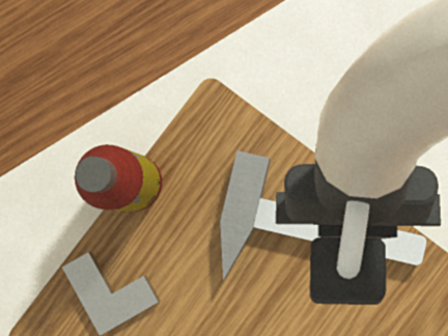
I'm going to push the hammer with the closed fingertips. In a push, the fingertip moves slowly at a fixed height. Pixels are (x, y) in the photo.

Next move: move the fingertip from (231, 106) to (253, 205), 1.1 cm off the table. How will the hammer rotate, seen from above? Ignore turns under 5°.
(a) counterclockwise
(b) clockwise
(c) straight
c
